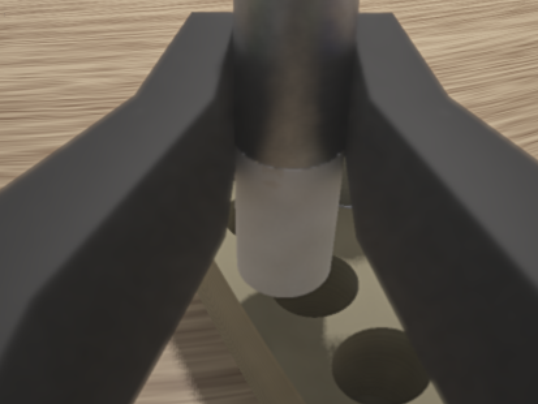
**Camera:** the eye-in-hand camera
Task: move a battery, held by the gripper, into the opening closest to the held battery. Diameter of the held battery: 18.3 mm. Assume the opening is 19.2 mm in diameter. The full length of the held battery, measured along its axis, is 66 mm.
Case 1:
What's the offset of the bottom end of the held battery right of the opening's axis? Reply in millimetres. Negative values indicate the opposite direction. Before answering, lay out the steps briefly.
Leading end at (283, 263), opening at (314, 283)
Gap along the axis ≈ 10.8 mm
Pushed straight in, it lands at (283, 296)
Its miss has a component of 30.2 px left
Scale that way ≈ 4.75 px/mm
Offset = 30.2 / 4.75 = 6.4 mm
Answer: -6.4
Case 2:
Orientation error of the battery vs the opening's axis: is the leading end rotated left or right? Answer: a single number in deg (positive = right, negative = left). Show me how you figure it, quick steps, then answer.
Leading end at (283, 263)
50 mm back along its center line: (294, 34)
If it were straight, that would be at (282, 34)
The difference has a component of 12.0 px right
At about 6.71 px/mm, that's 12.0 / 6.71 = 1.8 mm
Its upper end leans asin(1.8 / 50) = 2° that way, so its leading end points left
Answer: -2
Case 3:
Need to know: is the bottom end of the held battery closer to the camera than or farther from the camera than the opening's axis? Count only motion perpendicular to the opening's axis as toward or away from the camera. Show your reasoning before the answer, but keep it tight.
Leading end at (283, 263), opening at (314, 283)
Gap along the axis ≈ 10.8 mm
Pushed straight in, it lands at (283, 296)
Its miss has a component of 13.3 px closer to the camera
Scale that way ≈ 3.48 px/mm
Offset = 13.3 / 3.48 = 3.8 mm
Answer: closer
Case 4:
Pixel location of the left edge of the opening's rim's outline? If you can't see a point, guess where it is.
(269, 282)
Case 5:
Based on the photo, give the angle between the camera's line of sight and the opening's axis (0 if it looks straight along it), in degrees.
40 deg
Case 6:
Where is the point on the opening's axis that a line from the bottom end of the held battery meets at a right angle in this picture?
(316, 250)
